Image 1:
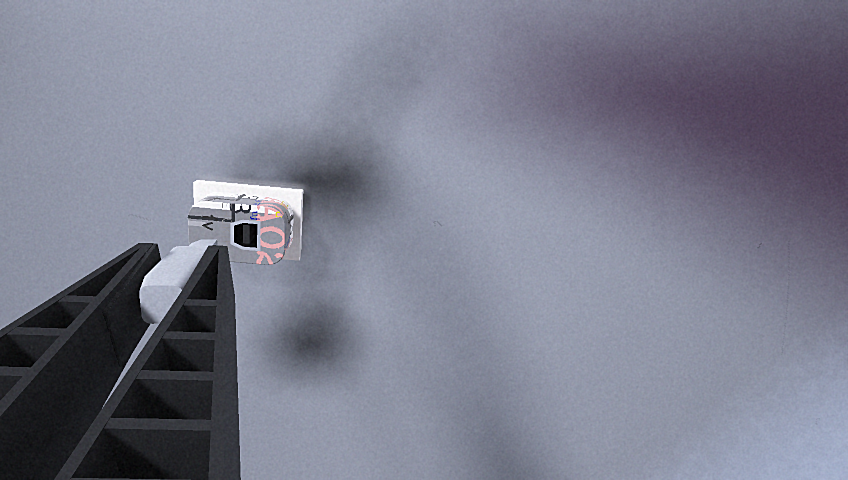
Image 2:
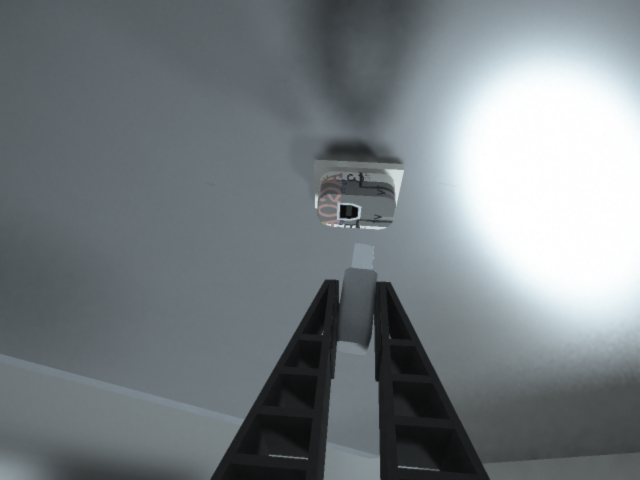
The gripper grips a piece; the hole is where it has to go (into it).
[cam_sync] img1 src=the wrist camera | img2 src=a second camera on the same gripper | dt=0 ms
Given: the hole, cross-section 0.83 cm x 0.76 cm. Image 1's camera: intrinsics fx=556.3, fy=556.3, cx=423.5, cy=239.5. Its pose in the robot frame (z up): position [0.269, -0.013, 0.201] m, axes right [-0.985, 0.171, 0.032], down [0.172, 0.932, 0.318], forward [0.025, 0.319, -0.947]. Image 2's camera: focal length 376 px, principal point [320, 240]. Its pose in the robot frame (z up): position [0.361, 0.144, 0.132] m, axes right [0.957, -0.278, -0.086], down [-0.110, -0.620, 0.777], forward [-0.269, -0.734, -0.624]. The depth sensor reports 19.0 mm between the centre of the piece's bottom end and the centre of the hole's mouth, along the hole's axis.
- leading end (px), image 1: [205, 251]
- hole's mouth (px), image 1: [245, 235]
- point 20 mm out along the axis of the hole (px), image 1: [227, 255]
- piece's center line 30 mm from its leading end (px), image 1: [174, 290]
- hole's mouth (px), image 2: [348, 212]
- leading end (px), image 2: [364, 249]
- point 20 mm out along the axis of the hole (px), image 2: [346, 250]
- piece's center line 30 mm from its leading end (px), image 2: [355, 322]
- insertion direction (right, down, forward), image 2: [0.09, -0.78, 0.62]
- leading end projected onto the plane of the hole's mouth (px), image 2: [364, 213]
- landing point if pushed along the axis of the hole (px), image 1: [225, 232]
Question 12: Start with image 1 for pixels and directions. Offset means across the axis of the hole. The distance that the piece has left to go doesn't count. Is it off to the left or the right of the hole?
left
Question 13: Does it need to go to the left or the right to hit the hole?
right
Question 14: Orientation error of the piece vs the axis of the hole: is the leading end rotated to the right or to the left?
left
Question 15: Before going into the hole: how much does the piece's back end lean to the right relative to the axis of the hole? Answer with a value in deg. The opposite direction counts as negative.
5
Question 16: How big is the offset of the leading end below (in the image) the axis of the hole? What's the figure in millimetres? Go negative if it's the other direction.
-1
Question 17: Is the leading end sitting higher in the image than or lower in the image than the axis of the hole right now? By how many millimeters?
higher, 1 mm
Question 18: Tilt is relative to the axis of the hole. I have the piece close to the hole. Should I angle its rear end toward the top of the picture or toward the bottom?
Bottom
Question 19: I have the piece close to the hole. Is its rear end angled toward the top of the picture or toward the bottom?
Top
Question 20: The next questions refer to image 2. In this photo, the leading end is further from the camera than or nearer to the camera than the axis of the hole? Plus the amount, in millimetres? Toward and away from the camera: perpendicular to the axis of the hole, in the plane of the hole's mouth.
further, 1 mm
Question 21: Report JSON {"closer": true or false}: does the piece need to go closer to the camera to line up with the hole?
{"closer": true}
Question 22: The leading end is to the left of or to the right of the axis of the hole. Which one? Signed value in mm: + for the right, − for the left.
7
